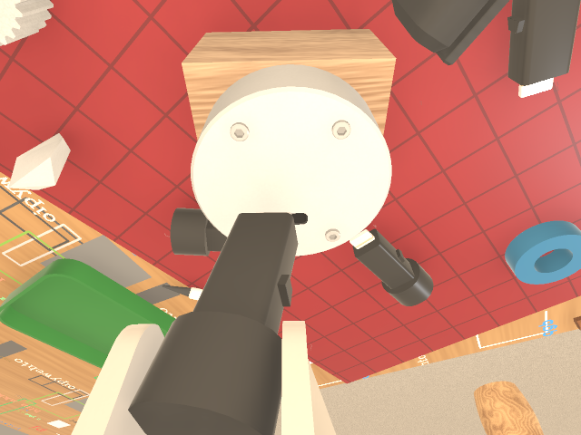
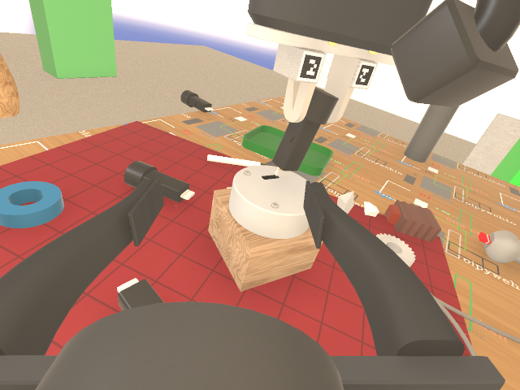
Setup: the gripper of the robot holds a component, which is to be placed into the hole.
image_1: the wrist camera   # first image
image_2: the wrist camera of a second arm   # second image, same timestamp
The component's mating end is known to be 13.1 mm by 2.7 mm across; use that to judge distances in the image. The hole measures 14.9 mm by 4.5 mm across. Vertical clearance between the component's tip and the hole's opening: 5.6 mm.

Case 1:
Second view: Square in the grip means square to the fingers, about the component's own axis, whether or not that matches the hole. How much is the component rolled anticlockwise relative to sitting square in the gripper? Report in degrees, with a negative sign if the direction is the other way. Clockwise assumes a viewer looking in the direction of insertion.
7

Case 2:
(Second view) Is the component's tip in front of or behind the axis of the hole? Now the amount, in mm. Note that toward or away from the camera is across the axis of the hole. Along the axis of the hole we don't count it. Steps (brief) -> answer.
The second view: tip at [280, 175], hole at [270, 177]
The first view: tip at [273, 215], hole at [286, 219]
Let g be the gap along the axis, d the offset away from the second view's camera, and s the offset to the right in the second view
s ≈ 7.4 mm
In the second view it looks 3.6 mm out along the axis: 0.87 g + 0.49 d - 0.01 s = 3.6
In the first view it looks -4.3 mm across the axis (right is positive): -0.62 d - 0.78 s = -4.3
Solving: g = 5.6 mm, d = -2.4 mm
Final answer: 2.4 mm in front

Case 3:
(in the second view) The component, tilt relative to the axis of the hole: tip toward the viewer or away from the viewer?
toward

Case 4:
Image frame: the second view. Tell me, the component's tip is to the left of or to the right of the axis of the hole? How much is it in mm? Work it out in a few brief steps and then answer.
Tip at [280, 175], hole at [270, 177]
Gap along the axis ≈ 5.6 mm
Pushed straight in, it lands at [278, 181]
Its miss has a component of 9.1 px to the right
Scale that way ≈ 1.24 px/mm
Offset = 9.1 / 1.24 = 7.3 mm
Final answer: 7.3 mm right

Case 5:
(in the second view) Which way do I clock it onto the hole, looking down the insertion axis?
Clockwise
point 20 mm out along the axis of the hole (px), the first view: [286, 258]
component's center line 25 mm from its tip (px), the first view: [255, 268]
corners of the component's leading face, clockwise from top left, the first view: [255, 212], [290, 211], [291, 217], [256, 218]
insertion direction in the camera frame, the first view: [-0.01, -0.63, 0.77]
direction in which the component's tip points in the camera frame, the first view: [0.17, -0.62, 0.77]
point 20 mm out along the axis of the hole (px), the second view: [276, 155]
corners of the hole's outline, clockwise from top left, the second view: [261, 176], [276, 174], [279, 177], [264, 179]
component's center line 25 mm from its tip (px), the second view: [293, 146]
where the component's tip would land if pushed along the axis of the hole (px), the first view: [273, 205]
